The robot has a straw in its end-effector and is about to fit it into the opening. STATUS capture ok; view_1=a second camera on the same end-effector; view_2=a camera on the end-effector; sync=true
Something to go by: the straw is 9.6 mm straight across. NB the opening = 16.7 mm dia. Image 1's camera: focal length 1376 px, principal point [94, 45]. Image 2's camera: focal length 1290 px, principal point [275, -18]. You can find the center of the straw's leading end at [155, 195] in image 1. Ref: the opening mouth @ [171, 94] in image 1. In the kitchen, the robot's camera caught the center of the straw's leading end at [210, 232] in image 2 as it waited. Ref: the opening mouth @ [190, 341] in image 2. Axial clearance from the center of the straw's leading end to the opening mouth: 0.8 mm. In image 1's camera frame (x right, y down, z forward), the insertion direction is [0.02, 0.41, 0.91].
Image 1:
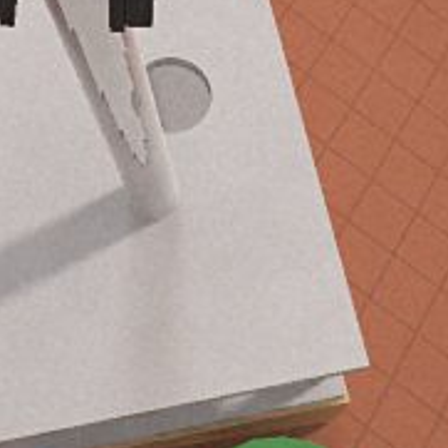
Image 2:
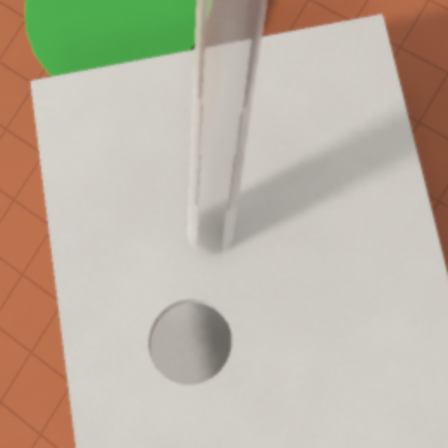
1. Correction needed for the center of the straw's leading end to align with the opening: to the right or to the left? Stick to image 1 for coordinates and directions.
right
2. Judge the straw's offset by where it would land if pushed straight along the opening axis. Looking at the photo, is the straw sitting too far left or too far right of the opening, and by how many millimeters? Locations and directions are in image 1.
Too far left, 1.9 mm
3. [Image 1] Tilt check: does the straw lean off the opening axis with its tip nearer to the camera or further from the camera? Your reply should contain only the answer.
further
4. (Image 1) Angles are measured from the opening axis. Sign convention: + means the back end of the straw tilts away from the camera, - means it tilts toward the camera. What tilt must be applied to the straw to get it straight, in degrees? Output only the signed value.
+6
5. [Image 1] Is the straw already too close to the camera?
Yes
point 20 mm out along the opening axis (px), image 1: [174, 55]
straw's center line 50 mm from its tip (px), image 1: [131, 128]
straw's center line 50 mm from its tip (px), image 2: [219, 138]
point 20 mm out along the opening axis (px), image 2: [181, 324]
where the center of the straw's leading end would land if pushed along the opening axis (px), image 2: [210, 233]
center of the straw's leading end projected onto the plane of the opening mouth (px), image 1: [155, 196]
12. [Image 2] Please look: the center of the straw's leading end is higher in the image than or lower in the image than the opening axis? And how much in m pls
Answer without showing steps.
higher, 0.0217 m
